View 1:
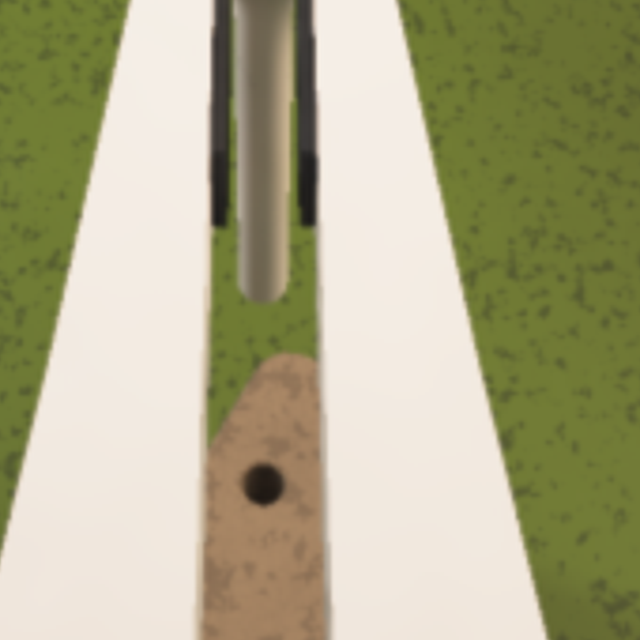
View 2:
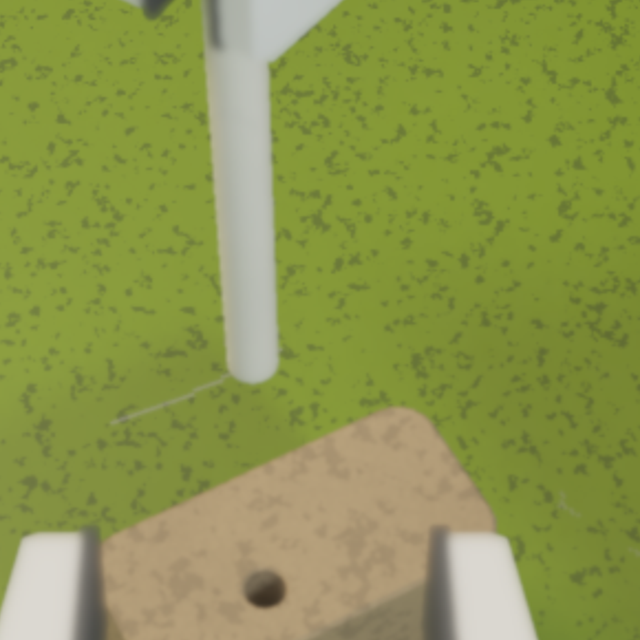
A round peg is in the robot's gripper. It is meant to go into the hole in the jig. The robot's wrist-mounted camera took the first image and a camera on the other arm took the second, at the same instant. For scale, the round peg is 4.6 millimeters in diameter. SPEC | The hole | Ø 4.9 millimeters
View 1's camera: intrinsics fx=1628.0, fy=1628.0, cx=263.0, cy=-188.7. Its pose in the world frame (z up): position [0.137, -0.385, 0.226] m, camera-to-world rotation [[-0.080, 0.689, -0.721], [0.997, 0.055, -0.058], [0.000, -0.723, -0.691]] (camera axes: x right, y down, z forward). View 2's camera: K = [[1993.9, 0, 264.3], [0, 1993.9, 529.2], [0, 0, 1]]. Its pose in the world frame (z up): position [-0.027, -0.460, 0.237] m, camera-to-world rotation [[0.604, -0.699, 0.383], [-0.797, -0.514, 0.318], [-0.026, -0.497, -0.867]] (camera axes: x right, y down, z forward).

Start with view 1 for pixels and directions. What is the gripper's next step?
It's lined up and straight, so push it straight in.
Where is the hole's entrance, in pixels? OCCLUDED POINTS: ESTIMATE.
(263, 483)
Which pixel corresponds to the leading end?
(263, 281)
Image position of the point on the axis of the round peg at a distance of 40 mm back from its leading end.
(263, 20)
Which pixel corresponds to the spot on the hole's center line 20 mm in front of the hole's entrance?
(263, 402)
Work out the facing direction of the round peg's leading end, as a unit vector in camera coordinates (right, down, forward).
[0.00, 0.72, 0.69]
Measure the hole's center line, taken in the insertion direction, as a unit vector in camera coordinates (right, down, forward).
[0.00, 0.72, 0.69]
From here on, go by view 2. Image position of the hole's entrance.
(265, 588)
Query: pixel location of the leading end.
(252, 361)
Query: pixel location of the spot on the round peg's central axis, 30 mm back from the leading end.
(241, 147)
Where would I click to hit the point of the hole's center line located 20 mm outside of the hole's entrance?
(260, 497)
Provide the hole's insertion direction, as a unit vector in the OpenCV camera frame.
[0.03, 0.50, 0.87]
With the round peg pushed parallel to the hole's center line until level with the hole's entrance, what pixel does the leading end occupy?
(265, 588)
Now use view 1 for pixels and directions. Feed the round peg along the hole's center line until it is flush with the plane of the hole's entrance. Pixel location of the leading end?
(263, 483)
